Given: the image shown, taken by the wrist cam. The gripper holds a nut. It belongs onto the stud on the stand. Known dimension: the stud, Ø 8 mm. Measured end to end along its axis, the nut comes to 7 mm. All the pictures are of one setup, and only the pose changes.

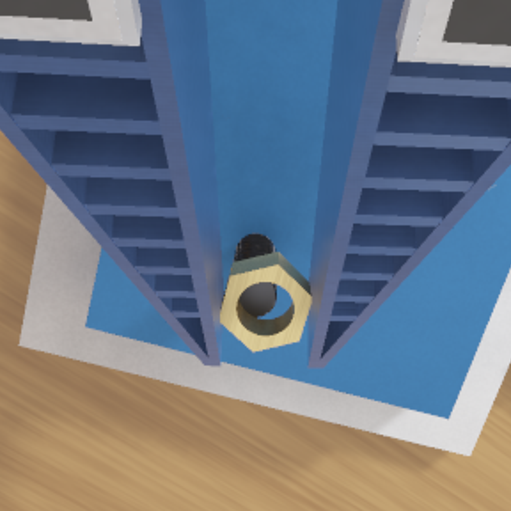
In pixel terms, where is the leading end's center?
(266, 293)
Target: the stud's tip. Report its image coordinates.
(252, 295)
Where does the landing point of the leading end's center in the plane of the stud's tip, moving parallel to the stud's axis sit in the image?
(266, 291)
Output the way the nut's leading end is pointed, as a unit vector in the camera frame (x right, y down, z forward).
[-0.07, -0.42, 0.90]
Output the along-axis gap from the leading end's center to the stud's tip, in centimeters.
0.13 cm

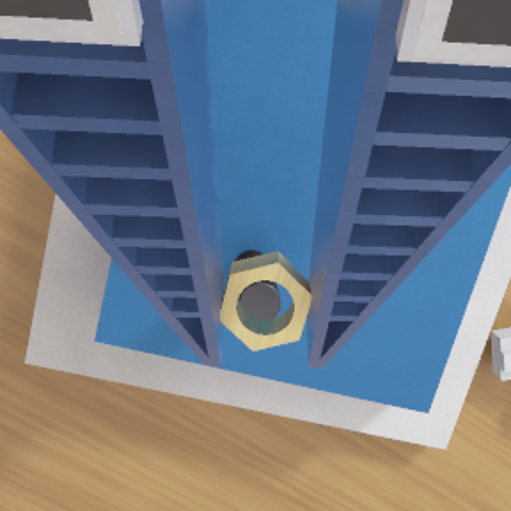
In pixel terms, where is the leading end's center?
(265, 293)
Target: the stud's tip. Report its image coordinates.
(259, 303)
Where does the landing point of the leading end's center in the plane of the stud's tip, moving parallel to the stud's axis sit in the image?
(259, 270)
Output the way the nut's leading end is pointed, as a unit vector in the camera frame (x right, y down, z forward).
[-0.08, -0.40, 0.91]
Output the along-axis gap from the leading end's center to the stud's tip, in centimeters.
1.51 cm

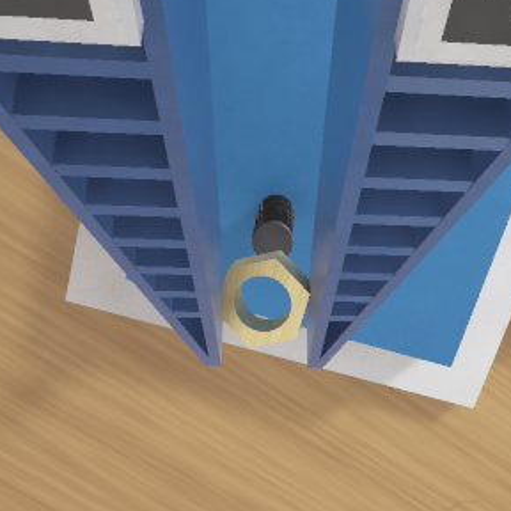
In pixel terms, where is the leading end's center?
(268, 293)
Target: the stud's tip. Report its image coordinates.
(272, 241)
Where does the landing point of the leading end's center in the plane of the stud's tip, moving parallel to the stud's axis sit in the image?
(273, 258)
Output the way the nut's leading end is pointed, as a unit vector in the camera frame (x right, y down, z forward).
[0.05, -0.32, 0.95]
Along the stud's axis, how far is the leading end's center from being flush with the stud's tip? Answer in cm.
Unclear from nearly end-on: about 1.80 to 3.40 cm. A side view would help.

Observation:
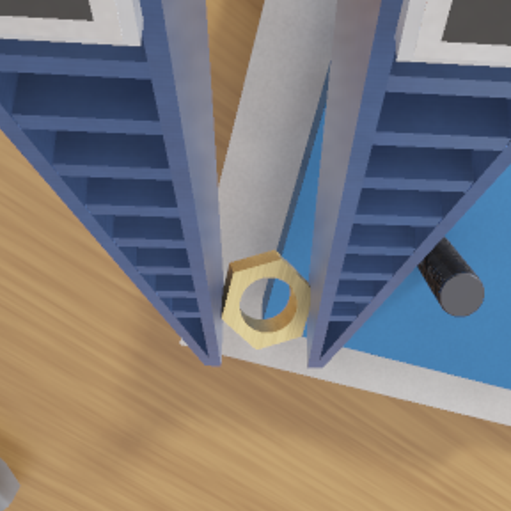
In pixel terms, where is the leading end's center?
(262, 293)
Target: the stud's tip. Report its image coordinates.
(462, 295)
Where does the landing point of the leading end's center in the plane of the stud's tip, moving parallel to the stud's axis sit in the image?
(262, 290)
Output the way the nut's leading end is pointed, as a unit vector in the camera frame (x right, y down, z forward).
[-0.22, -0.35, 0.91]
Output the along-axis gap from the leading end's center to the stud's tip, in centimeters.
0.12 cm

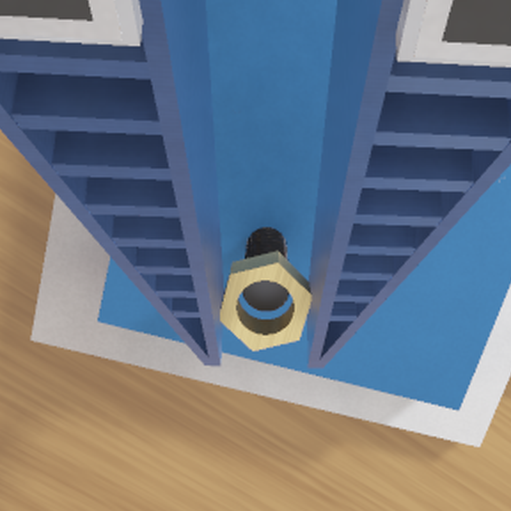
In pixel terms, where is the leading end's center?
(265, 293)
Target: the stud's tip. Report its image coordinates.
(265, 289)
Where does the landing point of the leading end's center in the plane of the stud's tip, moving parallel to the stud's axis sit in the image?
(265, 289)
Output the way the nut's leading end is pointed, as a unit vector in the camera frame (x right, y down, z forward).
[-0.08, -0.40, 0.91]
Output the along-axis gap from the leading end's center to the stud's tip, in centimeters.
0.19 cm

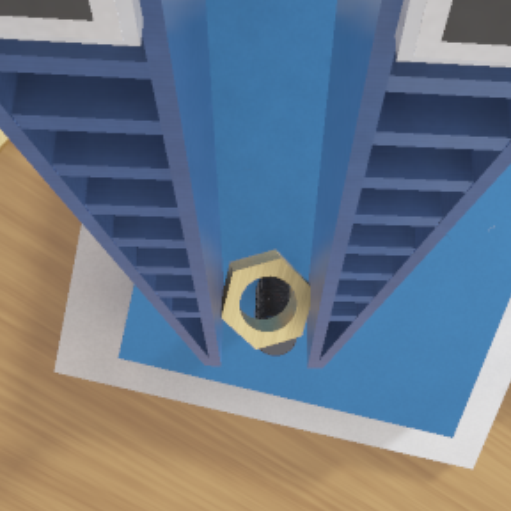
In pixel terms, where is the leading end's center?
(263, 293)
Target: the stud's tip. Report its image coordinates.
(275, 336)
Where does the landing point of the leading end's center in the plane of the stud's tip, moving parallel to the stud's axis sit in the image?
(263, 274)
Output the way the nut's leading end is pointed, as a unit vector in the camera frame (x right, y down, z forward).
[-0.21, -0.33, 0.92]
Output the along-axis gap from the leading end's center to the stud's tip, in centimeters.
1.01 cm

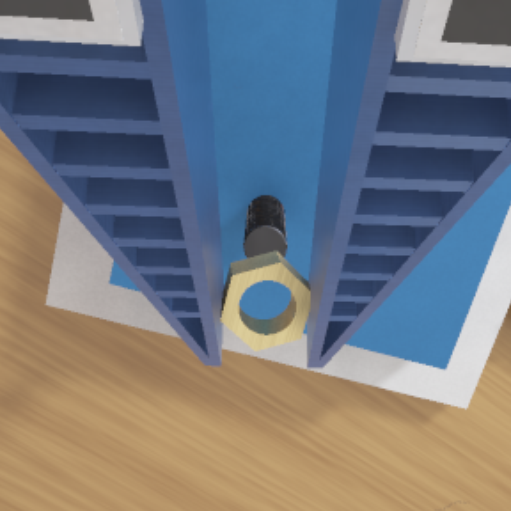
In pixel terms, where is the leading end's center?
(263, 293)
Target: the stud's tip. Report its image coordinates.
(265, 247)
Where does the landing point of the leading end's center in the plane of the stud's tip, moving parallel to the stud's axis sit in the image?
(264, 264)
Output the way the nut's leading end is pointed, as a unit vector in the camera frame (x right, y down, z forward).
[-0.17, -0.40, 0.90]
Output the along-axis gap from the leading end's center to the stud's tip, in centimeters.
1.63 cm

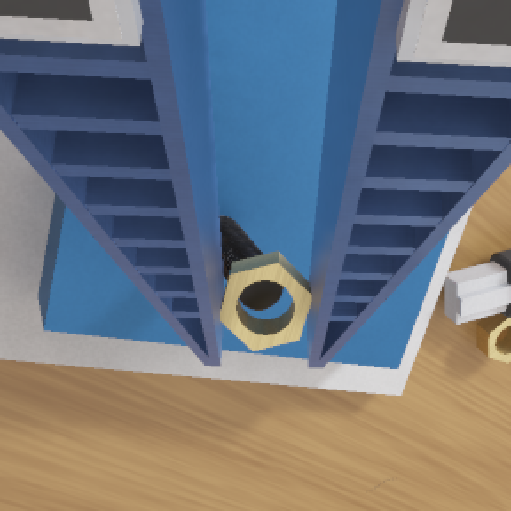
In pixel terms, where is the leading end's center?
(265, 293)
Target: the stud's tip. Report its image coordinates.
(261, 289)
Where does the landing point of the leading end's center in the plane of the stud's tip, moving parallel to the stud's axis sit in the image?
(261, 288)
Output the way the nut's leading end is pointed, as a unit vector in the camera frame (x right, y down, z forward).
[-0.08, -0.40, 0.91]
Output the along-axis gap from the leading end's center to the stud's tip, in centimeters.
0.21 cm
